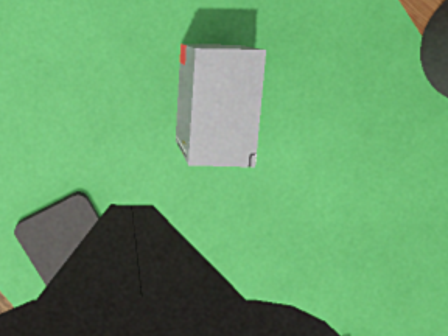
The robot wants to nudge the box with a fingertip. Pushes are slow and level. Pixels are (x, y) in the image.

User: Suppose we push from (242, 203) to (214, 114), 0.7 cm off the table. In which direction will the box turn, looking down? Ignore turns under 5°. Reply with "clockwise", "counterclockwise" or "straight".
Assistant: straight
